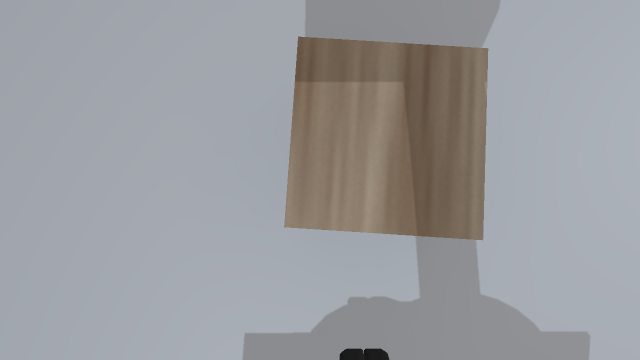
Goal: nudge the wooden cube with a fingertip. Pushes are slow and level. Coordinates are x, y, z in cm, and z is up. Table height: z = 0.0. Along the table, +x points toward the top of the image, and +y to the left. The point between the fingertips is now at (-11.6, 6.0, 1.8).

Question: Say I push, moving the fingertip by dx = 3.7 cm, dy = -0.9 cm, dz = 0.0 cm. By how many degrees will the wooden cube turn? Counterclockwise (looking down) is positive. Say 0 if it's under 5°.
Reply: 9

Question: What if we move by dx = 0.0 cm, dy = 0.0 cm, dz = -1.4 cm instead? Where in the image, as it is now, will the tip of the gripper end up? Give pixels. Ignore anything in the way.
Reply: (358, 338)
